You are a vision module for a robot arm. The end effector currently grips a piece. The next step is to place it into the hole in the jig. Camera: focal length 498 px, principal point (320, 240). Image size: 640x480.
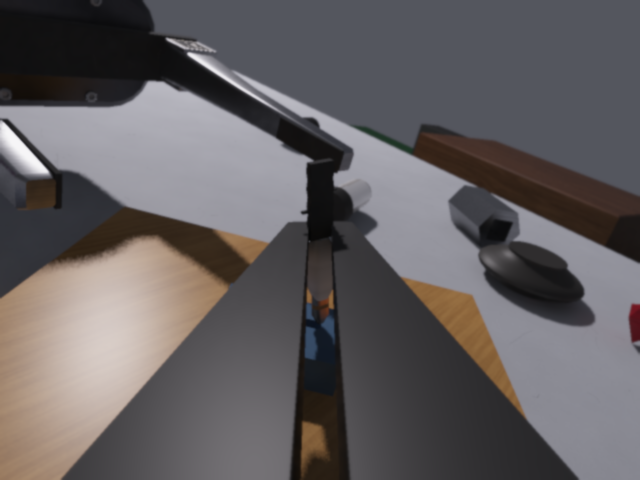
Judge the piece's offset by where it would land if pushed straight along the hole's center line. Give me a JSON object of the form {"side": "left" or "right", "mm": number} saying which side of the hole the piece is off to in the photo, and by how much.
{"side": "right", "mm": 2.2}
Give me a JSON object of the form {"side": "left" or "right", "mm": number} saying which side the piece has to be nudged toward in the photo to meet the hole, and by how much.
{"side": "left", "mm": 2.2}
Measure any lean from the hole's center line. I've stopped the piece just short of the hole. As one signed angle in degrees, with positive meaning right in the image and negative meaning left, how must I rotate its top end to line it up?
13°
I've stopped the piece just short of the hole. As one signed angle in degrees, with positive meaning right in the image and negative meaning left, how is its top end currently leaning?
-13°
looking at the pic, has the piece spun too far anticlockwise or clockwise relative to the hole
anticlockwise
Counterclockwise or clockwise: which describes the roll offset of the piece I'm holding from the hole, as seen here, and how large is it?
Counterclockwise, 35°.
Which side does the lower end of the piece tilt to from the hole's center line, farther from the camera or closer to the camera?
Farther
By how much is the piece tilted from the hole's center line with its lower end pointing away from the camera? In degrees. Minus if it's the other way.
+4
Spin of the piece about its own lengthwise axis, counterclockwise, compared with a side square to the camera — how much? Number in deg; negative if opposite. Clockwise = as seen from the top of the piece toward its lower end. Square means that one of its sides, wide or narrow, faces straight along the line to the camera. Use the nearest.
+31
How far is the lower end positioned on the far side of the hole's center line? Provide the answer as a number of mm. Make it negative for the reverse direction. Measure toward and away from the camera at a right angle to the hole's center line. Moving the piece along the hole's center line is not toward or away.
+0.4
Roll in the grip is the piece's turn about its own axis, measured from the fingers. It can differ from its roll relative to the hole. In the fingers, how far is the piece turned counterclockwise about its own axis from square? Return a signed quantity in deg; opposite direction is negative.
+31
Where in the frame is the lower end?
(320, 322)
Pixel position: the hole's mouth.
(311, 323)
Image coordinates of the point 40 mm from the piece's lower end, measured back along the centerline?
(320, 189)
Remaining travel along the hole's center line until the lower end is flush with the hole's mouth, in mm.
1.0 mm
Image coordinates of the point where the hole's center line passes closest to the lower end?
(312, 320)
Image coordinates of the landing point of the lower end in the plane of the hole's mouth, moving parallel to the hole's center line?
(319, 325)
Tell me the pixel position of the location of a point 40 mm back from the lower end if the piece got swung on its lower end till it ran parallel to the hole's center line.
(358, 191)
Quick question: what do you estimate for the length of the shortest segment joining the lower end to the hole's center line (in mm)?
2.3 mm
